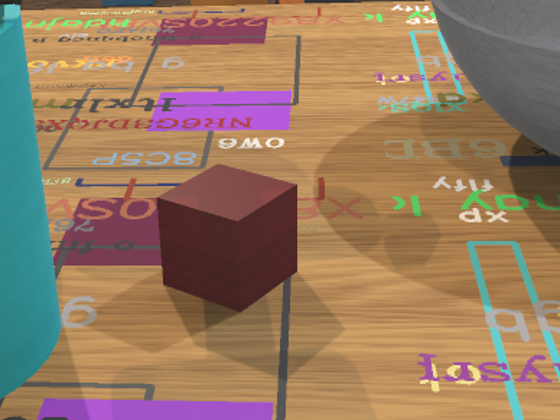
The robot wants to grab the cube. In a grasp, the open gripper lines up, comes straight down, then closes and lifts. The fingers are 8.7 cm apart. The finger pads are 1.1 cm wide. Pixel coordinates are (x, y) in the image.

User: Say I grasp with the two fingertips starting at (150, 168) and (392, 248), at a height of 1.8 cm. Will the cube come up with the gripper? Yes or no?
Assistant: Yes
